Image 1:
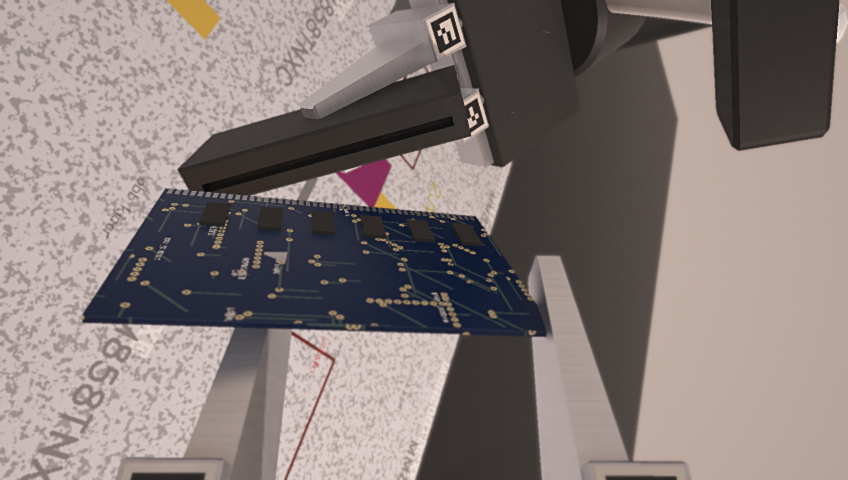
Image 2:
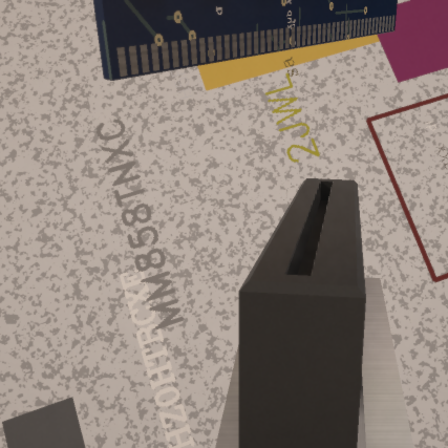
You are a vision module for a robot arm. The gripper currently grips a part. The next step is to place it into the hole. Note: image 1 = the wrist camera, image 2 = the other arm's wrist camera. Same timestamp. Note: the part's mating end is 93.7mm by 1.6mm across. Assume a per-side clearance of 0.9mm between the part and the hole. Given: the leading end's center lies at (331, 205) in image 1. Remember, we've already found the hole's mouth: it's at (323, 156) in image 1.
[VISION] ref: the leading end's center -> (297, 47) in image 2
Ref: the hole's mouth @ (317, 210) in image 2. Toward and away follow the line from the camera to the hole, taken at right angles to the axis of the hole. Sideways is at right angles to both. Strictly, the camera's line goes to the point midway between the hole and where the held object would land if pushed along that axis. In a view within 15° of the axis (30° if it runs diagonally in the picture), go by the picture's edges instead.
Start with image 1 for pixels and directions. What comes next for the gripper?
Tilt the part's back end 8.5° left and 7.9° away from the camera, pivoting on its leading end. Roll it 26.4° counterclockwise, as seen from its back end. Shift the part 8 mm left. Then push it straight in.
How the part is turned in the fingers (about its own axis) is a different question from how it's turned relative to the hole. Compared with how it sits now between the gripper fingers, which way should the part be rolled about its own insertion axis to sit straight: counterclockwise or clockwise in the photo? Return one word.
counterclockwise
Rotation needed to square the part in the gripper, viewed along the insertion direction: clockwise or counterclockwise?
Counterclockwise
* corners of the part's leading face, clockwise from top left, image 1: (174, 188), (468, 215), (467, 219), (174, 193)
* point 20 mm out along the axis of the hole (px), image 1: (313, 178)
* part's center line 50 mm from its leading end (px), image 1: (340, 289)
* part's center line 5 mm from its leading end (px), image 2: (297, 20)
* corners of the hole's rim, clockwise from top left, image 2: (320, 181), (332, 181), (310, 274), (286, 272)
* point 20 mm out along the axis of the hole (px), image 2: (321, 118)
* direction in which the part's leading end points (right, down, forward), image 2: [-0.04, 0.89, 0.45]
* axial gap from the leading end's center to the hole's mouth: 34 mm
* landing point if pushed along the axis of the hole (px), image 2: (293, 215)
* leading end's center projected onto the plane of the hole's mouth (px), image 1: (345, 163)
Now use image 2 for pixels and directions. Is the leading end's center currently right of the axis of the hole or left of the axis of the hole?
left
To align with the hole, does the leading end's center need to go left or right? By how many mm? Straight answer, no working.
right, 5 mm
